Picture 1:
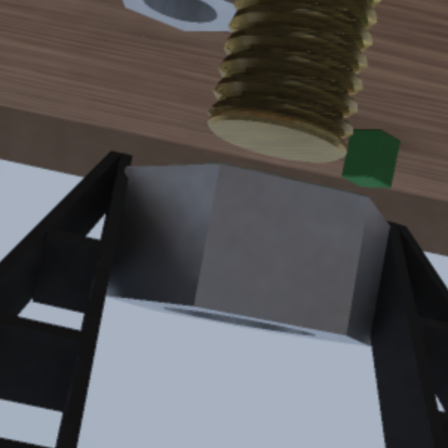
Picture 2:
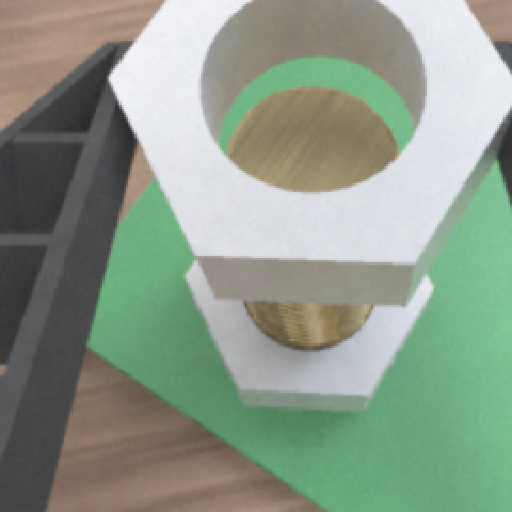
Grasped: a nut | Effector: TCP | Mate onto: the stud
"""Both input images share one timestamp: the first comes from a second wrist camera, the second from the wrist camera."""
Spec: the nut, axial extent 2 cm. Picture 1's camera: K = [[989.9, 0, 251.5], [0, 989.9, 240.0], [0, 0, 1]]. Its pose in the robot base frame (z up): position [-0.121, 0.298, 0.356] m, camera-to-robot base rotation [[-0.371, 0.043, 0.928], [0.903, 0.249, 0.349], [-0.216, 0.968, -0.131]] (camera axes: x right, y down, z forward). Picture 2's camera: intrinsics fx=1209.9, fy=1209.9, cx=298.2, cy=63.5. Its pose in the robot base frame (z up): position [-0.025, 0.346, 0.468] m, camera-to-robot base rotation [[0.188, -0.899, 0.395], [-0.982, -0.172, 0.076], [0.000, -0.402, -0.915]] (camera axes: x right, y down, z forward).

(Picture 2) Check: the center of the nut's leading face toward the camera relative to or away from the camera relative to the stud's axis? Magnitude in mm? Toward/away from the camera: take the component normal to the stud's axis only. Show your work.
Picture 2: leading end at (317, 147), stud at (313, 165)
Picture 1: leading end at (262, 195), stud at (276, 142)
Let g be the gap along the axis, d the offset away from picture 2's camera, and s the offset to the right in picture 2
s ≈ 0.5 mm
In picture 2 it looks 2.2 mm out along the axis: 0.32 g + 0.95 d = 2.2
In picture 1 it looks 8.8 mm out along the axis: 0.97 g + 0.23 d - 0.05 s = 8.8
Solving: g = 9.3 mm, d = -0.8 mm
Answer: Toward, 0.8 mm
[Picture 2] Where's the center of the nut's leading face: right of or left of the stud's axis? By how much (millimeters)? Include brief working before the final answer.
Leading end at (317, 147), stud at (313, 165)
Gap along the axis ≈ 9.3 mm
Pushed straight on, it lands at (316, 172)
Its miss has a component of 3.9 px right
Scale that way ≈ 7.7 px/mm
Offset = 3.9 / 7.7 = 0.5 mm
Answer: Right, 0.5 mm
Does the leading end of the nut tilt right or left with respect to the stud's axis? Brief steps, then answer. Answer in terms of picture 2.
Leading end at (317, 147)
20 mm back along its center line: (312, 85)
If it were straight, that would be at (320, 84)
The difference has a component of 7.6 px left
At about 9.29 px/mm, that's 7.6 / 9.29 = 0.8 mm
Its back end leans asin(0.8 / 20) = 2° that way, so its leading end points right
Answer: Right
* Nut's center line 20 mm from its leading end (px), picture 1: (239, 319)
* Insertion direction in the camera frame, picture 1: [0.22, -0.97, 0.13]
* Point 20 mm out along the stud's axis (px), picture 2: (314, 109)
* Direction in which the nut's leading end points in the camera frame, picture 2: [0.04, 0.40, 0.92]
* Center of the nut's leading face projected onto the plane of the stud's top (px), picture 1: (274, 140)
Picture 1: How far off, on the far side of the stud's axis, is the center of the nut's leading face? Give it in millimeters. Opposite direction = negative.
-0.9
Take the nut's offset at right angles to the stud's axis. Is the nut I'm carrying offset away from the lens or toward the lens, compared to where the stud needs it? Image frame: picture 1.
It's offset toward the lens.
